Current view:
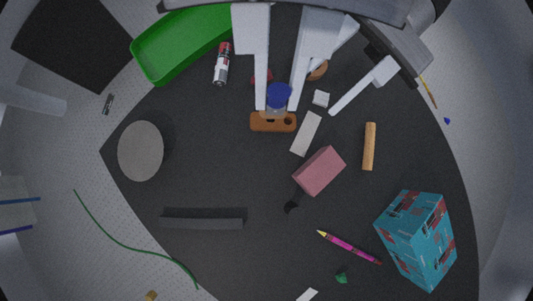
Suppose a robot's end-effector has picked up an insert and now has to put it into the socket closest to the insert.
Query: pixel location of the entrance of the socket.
x=270, y=120

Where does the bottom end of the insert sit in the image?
x=271, y=116

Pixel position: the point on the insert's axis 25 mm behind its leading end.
x=273, y=112

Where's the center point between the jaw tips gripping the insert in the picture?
x=275, y=105

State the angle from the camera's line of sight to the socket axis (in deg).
14.6

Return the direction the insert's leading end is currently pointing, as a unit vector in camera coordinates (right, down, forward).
[-0.03, 0.01, 1.00]

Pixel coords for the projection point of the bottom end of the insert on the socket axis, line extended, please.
x=271, y=116

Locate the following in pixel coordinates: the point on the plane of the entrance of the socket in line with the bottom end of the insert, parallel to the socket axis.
x=270, y=120

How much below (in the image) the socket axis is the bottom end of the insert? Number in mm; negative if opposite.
+0.1

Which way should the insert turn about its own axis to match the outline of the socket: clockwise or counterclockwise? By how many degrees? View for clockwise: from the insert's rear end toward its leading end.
Unclear from this view: probably between 7.0° clockwise and 22.0° counterclockwise. A closer look or another angle would help.

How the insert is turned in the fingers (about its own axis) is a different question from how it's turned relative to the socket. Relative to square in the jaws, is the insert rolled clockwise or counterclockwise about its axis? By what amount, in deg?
Unclear from this view: somewhere between 7.0° clockwise and 22.0° counterclockwise. A closer look or another angle would help.

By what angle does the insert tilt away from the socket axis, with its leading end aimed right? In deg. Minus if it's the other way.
+1.3

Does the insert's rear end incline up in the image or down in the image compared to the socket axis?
down

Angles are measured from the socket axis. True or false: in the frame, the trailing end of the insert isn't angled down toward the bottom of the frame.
False
